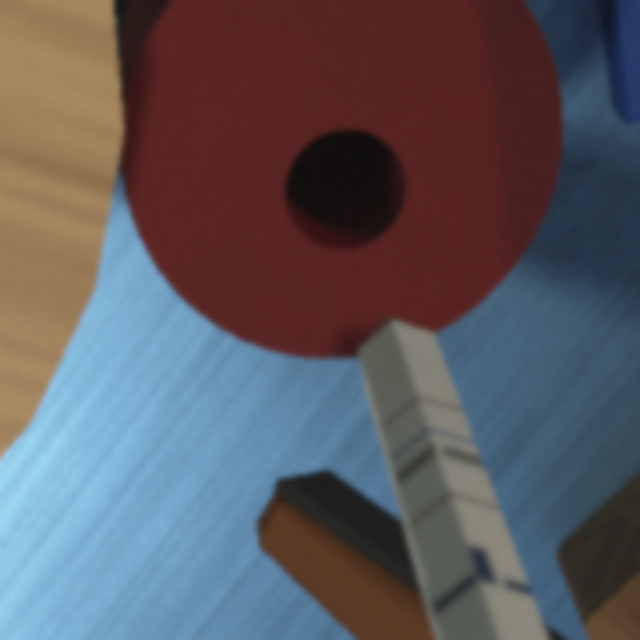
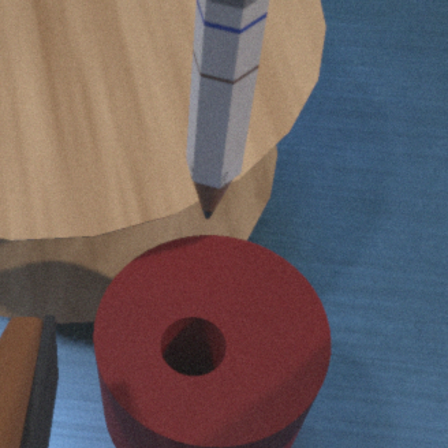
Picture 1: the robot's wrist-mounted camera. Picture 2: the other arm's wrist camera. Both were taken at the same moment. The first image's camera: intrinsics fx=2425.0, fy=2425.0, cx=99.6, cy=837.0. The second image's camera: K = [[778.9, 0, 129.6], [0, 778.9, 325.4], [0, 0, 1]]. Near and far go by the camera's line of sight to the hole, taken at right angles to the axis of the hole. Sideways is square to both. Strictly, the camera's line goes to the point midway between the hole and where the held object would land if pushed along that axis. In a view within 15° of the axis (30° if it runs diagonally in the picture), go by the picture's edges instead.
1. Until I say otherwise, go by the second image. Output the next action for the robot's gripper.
It's lined up and straight, so guide it straight in.
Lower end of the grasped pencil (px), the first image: [385, 318]
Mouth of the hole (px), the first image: [345, 190]
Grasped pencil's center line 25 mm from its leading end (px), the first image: [419, 422]
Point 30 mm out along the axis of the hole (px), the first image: [374, 282]
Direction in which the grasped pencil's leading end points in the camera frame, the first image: [0.00, -0.50, 0.86]
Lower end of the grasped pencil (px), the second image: [207, 217]
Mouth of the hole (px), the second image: [193, 346]
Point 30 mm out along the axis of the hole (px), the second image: [202, 258]
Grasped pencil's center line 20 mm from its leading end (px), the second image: [218, 116]
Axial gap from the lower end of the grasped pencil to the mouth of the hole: 40.5 mm
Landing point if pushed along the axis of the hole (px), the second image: [193, 345]
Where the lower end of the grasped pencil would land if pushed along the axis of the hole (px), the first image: [344, 189]
